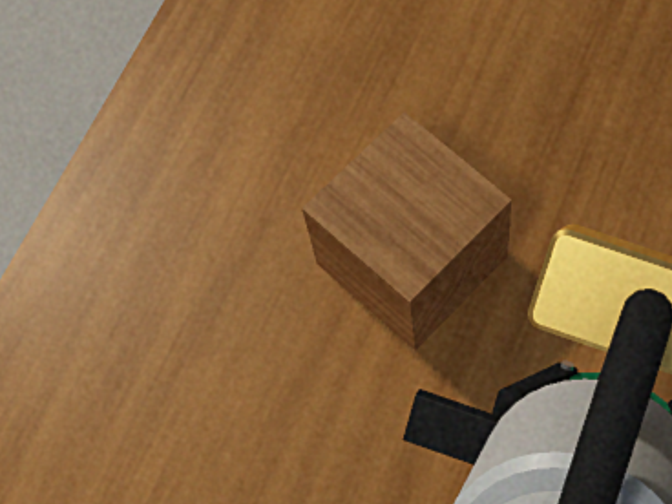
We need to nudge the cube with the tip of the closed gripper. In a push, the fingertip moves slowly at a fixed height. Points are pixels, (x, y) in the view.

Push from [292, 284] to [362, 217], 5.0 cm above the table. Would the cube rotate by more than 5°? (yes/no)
yes
